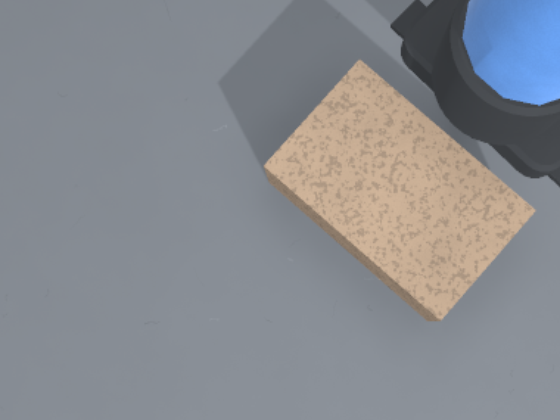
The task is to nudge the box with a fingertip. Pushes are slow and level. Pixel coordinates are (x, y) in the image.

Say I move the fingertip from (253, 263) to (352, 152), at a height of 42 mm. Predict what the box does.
It slides, and turns clockwise by about 30° (seen from above).
